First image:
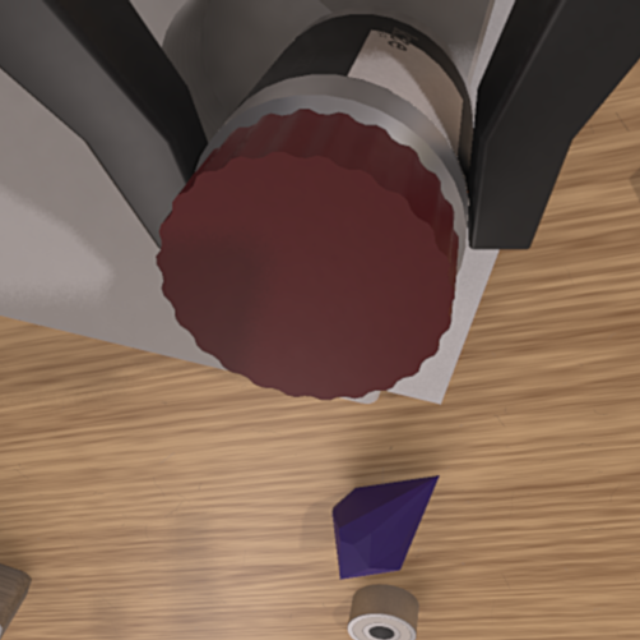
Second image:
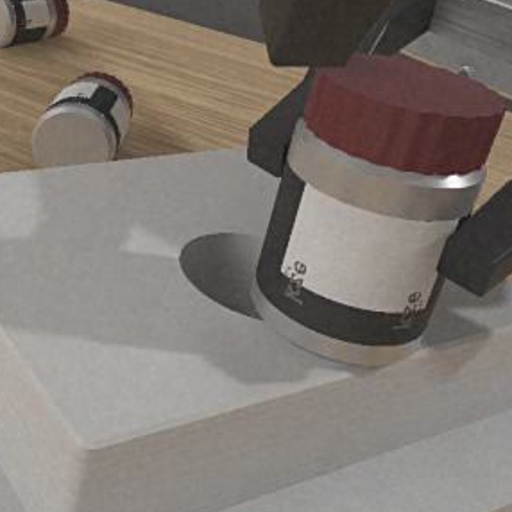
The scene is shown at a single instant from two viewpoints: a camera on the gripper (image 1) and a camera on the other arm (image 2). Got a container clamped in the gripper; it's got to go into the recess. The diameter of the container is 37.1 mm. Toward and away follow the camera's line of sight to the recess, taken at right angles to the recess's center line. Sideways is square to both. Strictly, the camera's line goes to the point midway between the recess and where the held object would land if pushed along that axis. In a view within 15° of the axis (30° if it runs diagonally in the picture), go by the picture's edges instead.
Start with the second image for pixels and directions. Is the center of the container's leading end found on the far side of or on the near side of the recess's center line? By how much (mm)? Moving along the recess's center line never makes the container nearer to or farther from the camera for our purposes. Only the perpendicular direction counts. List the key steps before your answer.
The second image: leading end at x=330, y=318, recess at x=261, y=275
The first image: leading end at x=374, y=111, recess at x=267, y=97
Let g be the gap along the axis, d the offset away from the second image's camera, and s the offset to the right in the second image
s ≈ 17.7 mm
In the second image it looks -4.8 mm out along the axis: 0.87 g + 0.49 d - 0.02 s = -4.8
In the first image it looks 16.0 mm across the axis (right is positive): -0.92 d + 0.38 s = 16.0
Solving: g = 0.6 mm, d = -10.1 mm
Final answer: Near side, 10.1 mm
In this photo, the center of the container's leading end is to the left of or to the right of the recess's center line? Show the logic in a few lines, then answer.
Leading end at x=330, y=318, recess at x=261, y=275
Gap along the axis ≈ 0.5 mm
Pushed straight in, it lands at x=330, y=320
Its miss has a component of 79.4 px right
Scale that way ≈ 4.47 px/mm
Offset = 79.4 / 4.47 = 17.8 mm
Final answer: Right
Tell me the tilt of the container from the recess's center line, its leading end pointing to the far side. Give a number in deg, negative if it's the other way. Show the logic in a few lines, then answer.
If it were straight, the container would be seen about 60° from end-on
It's seen about 59° from end-on
Its tail end leans 60 - 59 = 1° to the near side, so its leading end points to the far side
Final answer: 1
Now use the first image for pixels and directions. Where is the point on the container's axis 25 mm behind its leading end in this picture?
x=351, y=170
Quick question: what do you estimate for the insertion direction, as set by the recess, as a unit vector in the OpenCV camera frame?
[0.09, -0.60, 0.80]
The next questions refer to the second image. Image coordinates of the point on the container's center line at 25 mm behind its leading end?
x=361, y=225
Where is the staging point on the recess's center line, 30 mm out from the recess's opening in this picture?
x=292, y=167
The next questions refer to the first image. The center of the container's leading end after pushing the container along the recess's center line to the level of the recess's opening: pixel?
x=374, y=110
